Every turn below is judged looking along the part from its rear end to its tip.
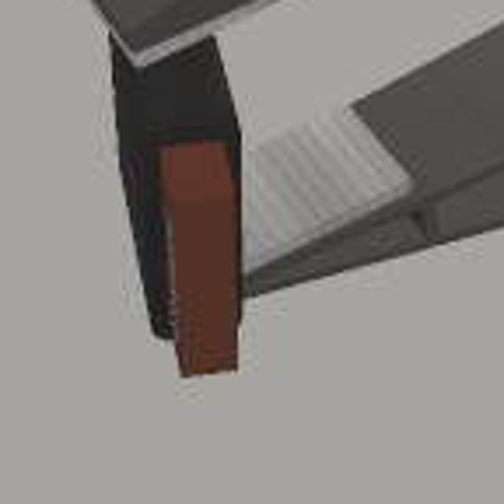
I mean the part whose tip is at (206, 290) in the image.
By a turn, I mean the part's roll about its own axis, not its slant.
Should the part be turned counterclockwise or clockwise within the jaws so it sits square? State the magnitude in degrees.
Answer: Clockwise, 11°

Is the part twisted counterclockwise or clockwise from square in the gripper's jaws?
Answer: Counterclockwise
